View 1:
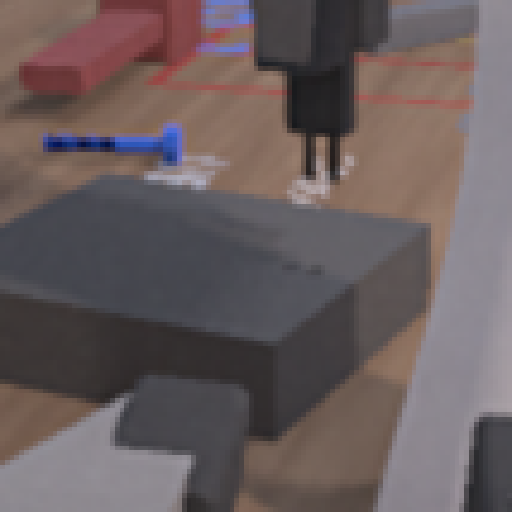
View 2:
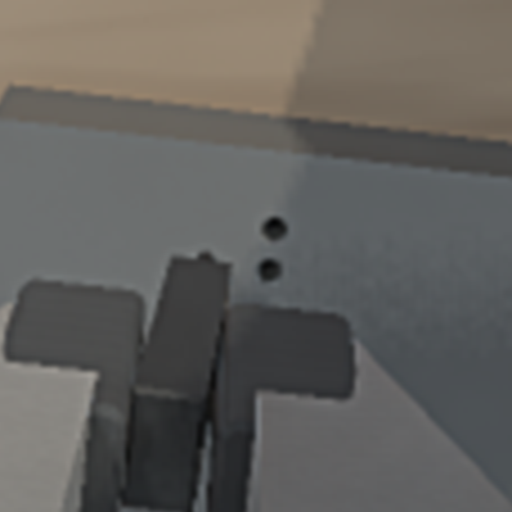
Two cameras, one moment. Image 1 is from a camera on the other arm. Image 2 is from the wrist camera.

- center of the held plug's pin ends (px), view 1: (321, 180)
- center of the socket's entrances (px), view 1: (302, 267)
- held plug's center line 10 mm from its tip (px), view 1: (321, 105)
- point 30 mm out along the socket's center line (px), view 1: (302, 42)
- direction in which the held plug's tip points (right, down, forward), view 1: [0.00, 0.94, 0.34]
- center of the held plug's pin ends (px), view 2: (203, 280)
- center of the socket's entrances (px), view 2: (272, 250)
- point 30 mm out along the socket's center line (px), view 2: (270, 382)
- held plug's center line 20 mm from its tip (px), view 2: (179, 379)
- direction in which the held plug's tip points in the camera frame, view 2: [0.10, -0.29, 0.95]
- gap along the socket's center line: 11 mm
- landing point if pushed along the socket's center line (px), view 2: (207, 241)
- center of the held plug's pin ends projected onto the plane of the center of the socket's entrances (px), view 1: (321, 255)
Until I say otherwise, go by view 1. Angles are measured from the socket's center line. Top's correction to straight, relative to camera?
2.6° toward the camera.
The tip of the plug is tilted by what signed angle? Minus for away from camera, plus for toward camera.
+2.6°
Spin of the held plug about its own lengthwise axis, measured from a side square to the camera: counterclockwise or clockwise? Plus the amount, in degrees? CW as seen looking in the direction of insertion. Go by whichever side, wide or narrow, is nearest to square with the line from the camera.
Can't tell exactly from this view: somewhere between 55.0° clockwise and 4.0° counterclockwise. I'd look again from closer, or from another side.
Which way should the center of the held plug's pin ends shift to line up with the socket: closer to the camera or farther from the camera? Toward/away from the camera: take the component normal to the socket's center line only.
closer
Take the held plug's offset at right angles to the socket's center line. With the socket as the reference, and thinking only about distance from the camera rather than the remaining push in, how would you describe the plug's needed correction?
Closer to the camera
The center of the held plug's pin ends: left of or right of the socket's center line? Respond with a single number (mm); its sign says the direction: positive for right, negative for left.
2
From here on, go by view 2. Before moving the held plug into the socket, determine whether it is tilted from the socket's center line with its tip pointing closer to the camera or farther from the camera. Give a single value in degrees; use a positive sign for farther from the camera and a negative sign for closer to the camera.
-1.5
